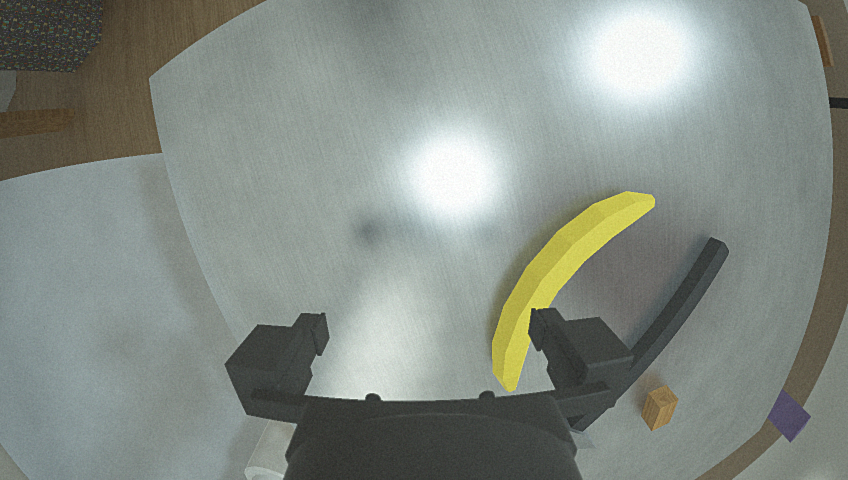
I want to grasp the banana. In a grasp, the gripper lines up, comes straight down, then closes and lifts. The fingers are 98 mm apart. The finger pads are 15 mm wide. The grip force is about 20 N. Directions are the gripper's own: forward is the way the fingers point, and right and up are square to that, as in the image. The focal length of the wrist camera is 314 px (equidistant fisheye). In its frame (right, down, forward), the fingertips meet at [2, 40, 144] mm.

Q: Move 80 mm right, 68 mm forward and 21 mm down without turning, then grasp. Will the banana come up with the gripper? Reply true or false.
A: true

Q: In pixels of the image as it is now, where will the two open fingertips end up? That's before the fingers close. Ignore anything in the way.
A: [473, 298] and [596, 289]

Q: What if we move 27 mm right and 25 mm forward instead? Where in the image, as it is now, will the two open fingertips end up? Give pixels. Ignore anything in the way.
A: [387, 302] and [559, 295]

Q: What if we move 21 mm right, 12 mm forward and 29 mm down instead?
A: [377, 359] and [550, 351]
